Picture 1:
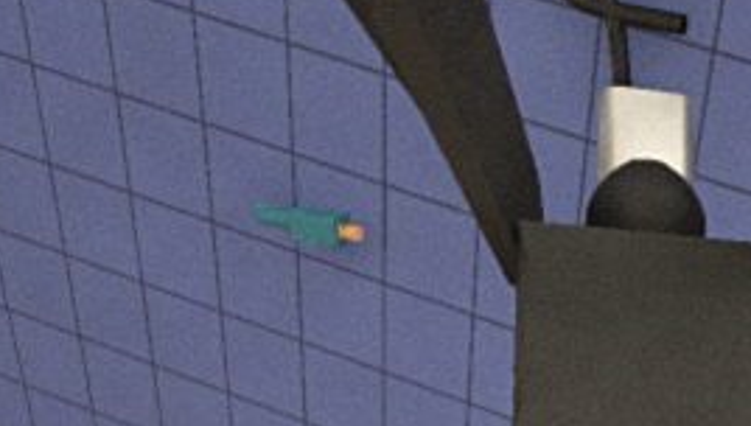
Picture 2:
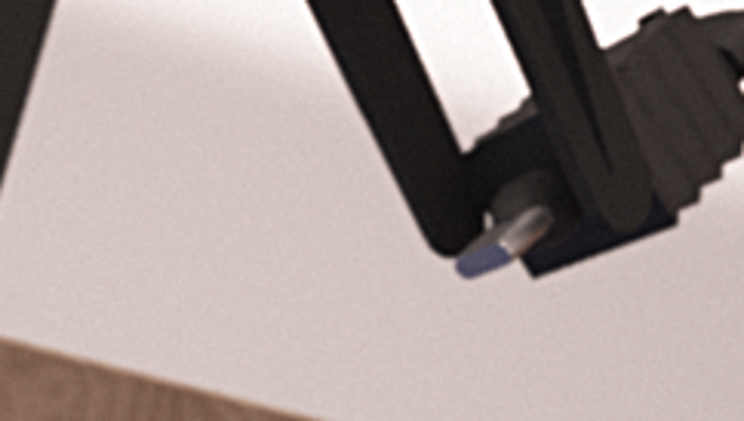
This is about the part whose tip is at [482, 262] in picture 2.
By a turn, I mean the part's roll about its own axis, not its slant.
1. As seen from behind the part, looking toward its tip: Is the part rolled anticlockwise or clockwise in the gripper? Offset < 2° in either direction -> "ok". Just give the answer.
Clockwise
